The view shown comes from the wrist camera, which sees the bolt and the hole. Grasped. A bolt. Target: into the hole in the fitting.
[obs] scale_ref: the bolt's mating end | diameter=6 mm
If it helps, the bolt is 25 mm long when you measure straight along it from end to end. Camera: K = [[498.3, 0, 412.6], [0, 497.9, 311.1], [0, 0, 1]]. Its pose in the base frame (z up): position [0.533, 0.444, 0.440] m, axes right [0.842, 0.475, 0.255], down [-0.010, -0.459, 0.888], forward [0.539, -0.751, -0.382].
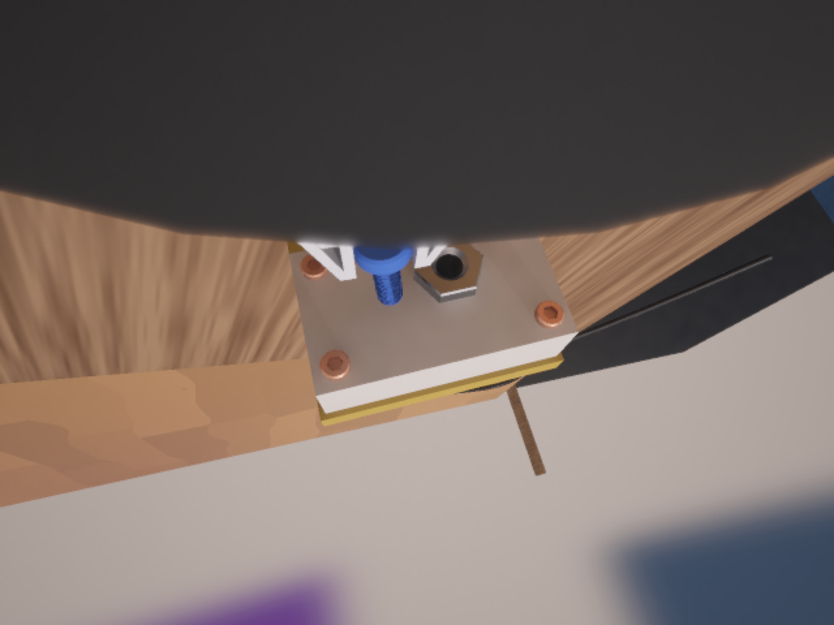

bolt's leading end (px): x=390, y=294
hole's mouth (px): x=449, y=263
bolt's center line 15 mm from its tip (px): x=384, y=262
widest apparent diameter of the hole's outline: 28 px
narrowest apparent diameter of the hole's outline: 24 px
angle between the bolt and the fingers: 5.7 degrees
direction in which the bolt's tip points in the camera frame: [0.02, 0.39, 0.92]
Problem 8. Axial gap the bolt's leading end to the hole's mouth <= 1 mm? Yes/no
yes
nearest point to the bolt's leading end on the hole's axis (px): x=450, y=262
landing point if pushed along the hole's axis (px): x=390, y=294
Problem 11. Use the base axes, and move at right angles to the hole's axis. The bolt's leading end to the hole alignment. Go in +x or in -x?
+x
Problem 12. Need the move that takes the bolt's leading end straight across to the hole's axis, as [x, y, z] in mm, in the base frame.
[13.8, 7.2, -4.6]
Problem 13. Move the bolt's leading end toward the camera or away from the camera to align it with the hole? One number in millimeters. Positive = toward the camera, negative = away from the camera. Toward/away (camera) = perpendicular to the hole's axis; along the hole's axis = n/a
-9.7
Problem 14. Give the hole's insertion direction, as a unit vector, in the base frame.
[0.46, -0.89, 0.00]
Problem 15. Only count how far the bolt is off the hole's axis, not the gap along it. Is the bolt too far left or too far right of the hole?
left
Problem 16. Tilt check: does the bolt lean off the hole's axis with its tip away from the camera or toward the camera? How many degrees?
away, 1.2 degrees
